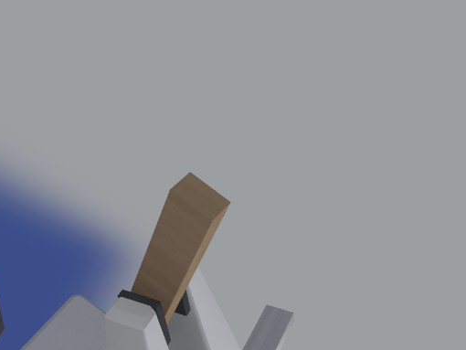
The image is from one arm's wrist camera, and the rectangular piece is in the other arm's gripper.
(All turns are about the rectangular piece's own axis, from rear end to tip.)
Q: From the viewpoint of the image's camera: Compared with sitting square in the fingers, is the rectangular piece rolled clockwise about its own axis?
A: yes
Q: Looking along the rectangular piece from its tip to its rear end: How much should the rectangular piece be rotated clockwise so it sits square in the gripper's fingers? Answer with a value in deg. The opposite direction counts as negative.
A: -7
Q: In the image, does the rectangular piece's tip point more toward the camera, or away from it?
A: toward
